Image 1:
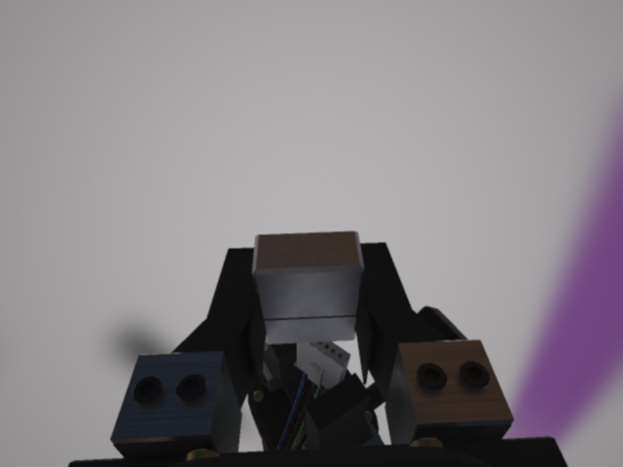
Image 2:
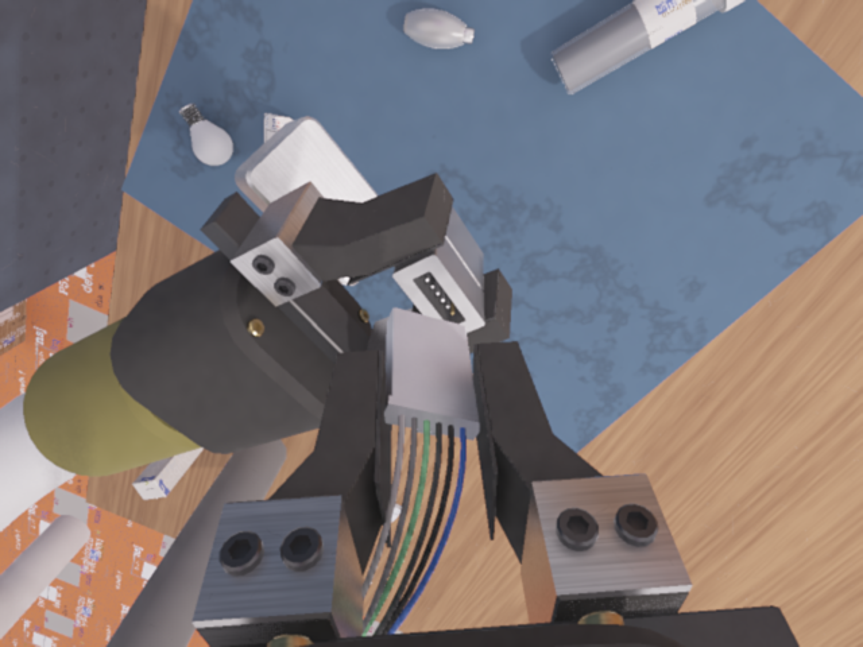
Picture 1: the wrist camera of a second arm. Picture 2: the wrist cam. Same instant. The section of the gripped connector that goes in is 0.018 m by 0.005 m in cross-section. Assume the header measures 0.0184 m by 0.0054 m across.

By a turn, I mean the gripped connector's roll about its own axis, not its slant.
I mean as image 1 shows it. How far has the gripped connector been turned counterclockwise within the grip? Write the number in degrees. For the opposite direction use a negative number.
23

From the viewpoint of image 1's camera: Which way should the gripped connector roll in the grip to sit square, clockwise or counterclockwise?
clockwise

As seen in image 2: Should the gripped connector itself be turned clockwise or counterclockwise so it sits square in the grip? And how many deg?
counterclockwise, 23°
